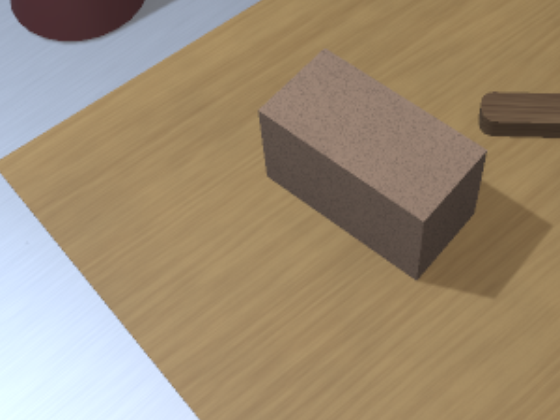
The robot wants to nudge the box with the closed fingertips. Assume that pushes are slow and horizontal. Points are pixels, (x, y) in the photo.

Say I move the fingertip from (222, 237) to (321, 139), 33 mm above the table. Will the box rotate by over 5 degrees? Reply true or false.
true
